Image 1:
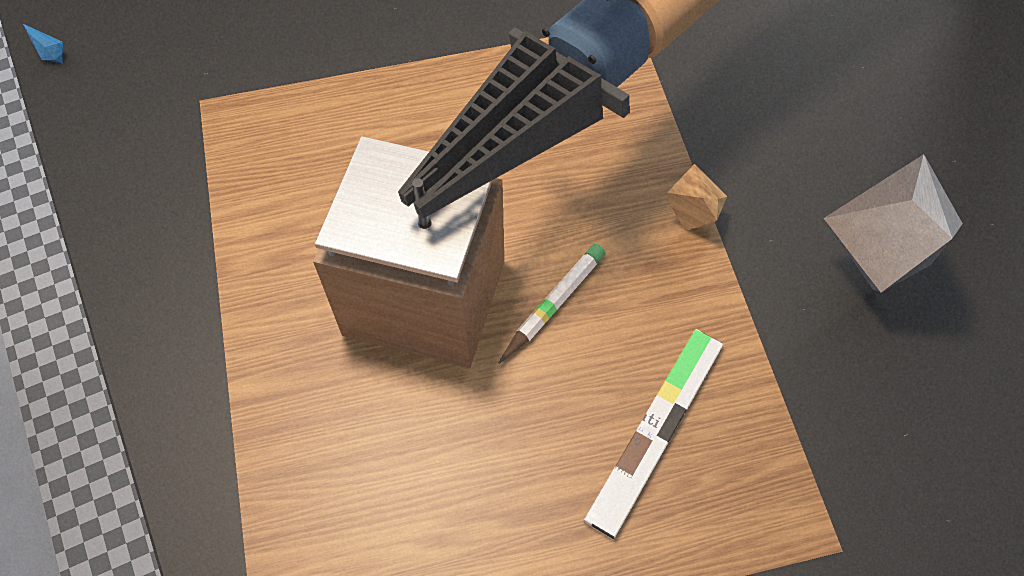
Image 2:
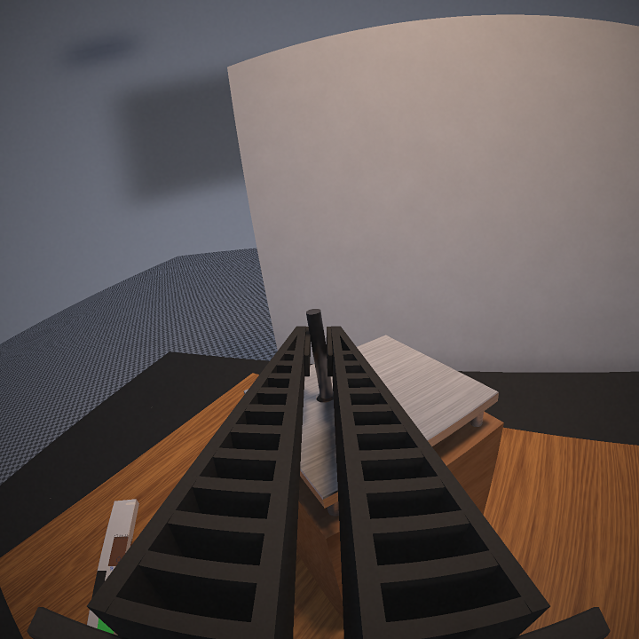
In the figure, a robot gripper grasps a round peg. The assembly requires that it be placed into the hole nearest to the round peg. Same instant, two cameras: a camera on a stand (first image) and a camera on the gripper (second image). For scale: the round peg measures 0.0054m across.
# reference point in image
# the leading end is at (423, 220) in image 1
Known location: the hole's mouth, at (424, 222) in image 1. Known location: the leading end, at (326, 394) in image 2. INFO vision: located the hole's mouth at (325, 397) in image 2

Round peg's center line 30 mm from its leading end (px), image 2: (316, 327)
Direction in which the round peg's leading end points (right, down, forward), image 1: [0.00, 0.47, 0.88]
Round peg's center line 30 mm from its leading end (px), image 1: (418, 189)
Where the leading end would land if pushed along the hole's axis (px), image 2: (327, 396)
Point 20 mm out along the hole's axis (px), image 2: (318, 354)
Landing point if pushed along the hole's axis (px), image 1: (424, 222)
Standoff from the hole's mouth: 1.0 mm
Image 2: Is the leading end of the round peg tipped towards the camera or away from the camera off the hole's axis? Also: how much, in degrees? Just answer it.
0°
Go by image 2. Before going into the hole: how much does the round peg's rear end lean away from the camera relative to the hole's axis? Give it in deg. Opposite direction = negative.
0
